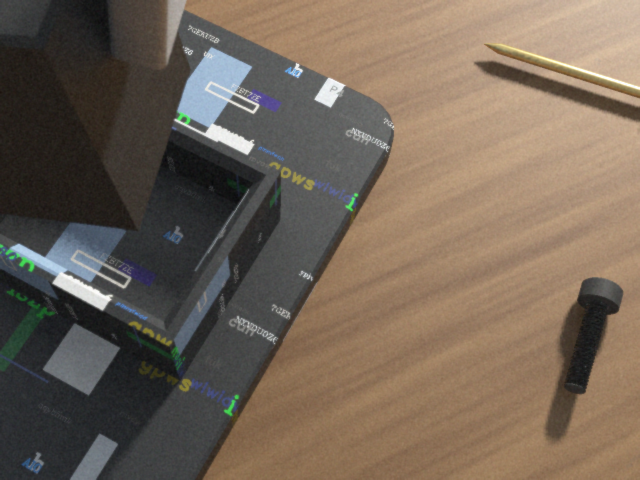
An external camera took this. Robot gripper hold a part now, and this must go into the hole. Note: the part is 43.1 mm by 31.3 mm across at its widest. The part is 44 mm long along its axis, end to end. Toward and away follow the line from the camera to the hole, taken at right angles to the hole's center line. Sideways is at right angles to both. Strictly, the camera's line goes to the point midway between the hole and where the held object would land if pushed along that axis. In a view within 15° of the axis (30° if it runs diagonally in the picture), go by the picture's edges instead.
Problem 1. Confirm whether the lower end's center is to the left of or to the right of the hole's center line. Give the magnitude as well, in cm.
0.8 cm left

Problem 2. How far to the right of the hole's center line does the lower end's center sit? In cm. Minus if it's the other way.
-0.8

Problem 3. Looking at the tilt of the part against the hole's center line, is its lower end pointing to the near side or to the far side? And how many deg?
7° to the near side

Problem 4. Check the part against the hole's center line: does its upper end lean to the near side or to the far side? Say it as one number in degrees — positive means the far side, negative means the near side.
7

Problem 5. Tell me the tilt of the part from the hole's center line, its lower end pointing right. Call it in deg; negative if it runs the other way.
5

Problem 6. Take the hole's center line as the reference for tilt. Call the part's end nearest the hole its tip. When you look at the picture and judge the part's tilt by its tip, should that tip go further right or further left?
The tip should go further left.

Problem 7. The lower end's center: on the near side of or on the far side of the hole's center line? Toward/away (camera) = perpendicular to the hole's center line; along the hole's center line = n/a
Near side

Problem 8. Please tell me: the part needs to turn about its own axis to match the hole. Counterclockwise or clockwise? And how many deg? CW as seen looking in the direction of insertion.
17° clockwise

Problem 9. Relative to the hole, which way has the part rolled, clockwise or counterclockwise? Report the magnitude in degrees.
17° counterclockwise
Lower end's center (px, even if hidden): [42, 136]
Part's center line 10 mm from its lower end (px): [20, 98]
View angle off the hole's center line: 29°
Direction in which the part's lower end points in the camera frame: [0.10, 0.48, 0.87]
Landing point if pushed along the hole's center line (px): [82, 231]
